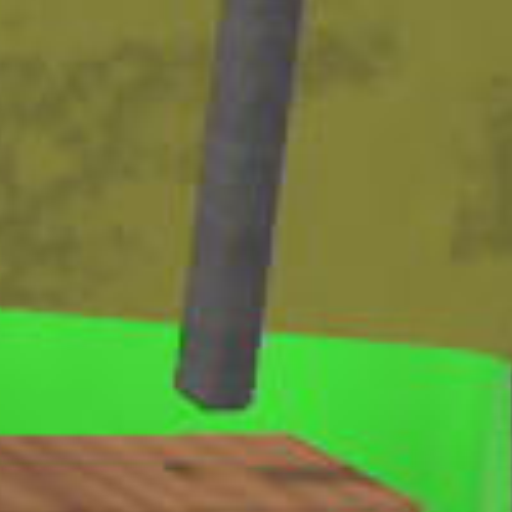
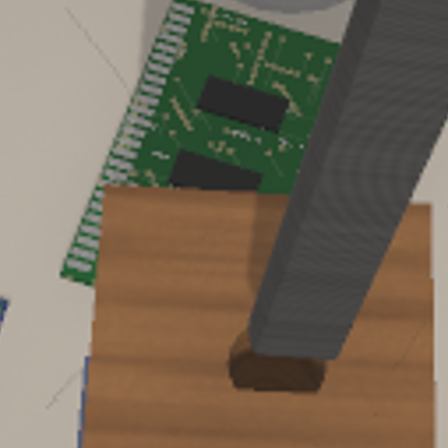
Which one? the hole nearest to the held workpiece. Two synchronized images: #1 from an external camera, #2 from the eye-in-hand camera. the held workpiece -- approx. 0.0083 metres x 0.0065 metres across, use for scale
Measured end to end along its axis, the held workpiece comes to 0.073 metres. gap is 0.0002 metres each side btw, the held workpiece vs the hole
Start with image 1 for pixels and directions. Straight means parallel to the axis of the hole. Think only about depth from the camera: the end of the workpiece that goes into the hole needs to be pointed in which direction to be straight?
Toward the camera
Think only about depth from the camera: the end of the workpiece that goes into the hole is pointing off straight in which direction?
Away from the camera
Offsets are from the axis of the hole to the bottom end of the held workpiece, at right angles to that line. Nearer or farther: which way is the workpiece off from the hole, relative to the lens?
Nearer
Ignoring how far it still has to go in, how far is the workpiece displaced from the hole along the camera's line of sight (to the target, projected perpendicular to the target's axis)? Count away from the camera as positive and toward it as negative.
-0.9 mm
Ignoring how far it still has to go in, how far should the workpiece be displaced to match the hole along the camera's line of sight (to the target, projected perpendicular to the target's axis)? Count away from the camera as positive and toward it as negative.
+0.9 mm
